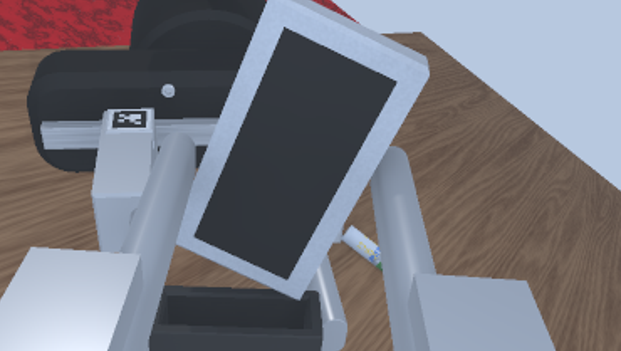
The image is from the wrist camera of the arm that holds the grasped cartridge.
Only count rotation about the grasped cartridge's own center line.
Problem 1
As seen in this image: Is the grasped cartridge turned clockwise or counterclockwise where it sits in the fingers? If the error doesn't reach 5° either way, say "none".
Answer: clockwise

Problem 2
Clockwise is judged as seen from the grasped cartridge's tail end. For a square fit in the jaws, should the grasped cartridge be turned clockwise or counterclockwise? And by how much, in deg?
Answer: counterclockwise, 8°
